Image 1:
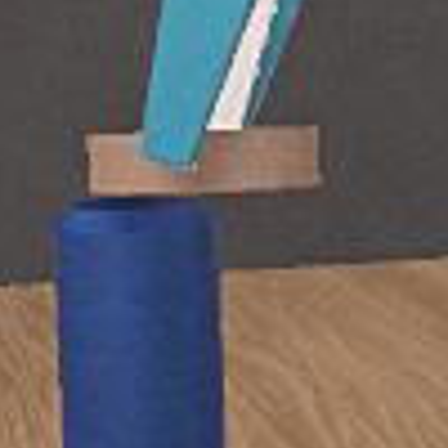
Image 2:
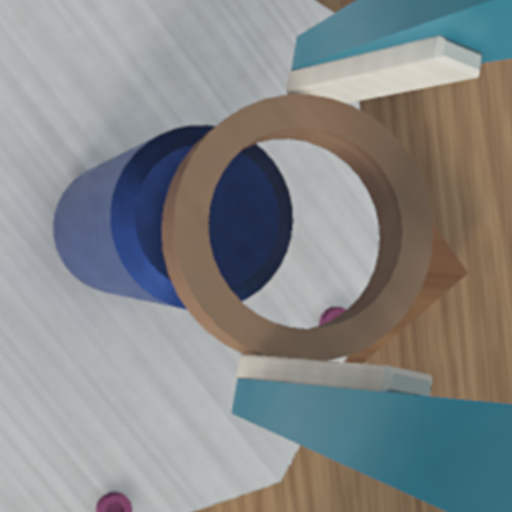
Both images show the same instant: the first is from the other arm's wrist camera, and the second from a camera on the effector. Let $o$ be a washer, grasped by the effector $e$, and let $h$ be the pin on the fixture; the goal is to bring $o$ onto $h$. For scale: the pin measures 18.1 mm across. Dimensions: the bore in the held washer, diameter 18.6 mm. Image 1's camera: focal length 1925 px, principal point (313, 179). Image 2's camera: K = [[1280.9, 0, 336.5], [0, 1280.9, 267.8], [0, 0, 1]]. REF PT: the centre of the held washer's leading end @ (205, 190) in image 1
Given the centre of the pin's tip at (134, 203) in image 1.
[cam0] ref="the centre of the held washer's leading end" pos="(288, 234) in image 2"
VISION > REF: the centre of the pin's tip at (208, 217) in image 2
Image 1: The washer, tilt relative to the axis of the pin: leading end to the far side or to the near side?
near side
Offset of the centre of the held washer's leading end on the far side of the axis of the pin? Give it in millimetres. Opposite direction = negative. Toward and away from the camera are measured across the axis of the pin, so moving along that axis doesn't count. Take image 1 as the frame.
-1.4
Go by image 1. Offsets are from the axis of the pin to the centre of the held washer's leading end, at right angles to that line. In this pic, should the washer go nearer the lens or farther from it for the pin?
Farther
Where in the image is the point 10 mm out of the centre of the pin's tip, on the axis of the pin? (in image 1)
(131, 111)
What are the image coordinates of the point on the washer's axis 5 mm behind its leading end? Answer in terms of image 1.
(203, 144)
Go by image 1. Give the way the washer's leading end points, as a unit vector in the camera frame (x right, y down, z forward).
[0.04, 1.00, 0.02]
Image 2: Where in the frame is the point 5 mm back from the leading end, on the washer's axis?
(303, 228)
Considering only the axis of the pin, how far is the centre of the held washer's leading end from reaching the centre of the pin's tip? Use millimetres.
1.2 mm
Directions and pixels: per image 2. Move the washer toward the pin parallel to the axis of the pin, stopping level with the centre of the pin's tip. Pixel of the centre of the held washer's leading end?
(285, 234)
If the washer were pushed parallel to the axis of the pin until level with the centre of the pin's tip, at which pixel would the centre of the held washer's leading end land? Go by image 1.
(205, 201)
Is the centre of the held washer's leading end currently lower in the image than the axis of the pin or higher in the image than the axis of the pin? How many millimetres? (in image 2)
1.6 mm lower
